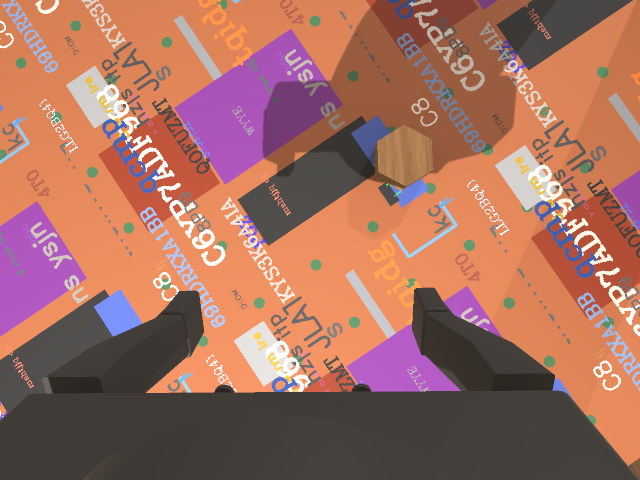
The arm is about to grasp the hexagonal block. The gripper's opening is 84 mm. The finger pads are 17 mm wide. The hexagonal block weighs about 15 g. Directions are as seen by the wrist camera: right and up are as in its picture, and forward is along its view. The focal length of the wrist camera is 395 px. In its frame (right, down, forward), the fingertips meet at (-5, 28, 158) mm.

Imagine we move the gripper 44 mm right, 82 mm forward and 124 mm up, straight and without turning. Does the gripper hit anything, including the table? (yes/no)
no
